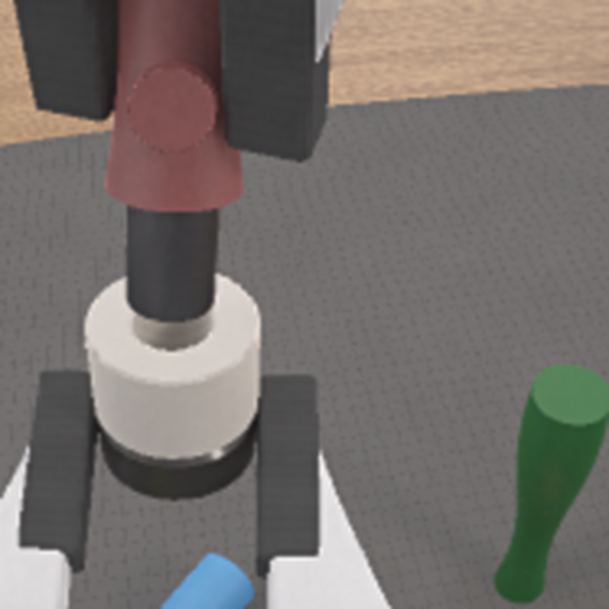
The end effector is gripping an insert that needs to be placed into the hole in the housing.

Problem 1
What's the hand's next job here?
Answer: Tilt the insert's rear end 4 degrees to the left and 14 degrees nearer to the camera, pivoting on its tip. Move the insert 15.2 mm further from the camera. Then slide it straight in.
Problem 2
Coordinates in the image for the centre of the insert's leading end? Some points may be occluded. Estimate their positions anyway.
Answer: (170, 302)
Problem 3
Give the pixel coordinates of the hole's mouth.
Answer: (172, 319)
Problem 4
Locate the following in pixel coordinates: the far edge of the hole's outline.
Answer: (171, 293)
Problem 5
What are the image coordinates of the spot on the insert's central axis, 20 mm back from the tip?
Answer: (176, 111)
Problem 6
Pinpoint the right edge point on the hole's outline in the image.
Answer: (212, 317)
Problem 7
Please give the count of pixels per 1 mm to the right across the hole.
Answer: 8.1
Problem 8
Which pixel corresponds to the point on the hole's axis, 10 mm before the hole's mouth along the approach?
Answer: (169, 256)
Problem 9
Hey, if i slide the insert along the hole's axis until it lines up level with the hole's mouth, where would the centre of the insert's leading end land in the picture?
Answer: (176, 411)
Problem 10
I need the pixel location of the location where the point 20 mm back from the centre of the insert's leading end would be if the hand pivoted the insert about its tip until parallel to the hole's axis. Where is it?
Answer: (163, 132)
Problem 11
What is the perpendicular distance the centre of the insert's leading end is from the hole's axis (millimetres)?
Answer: 15.2 mm
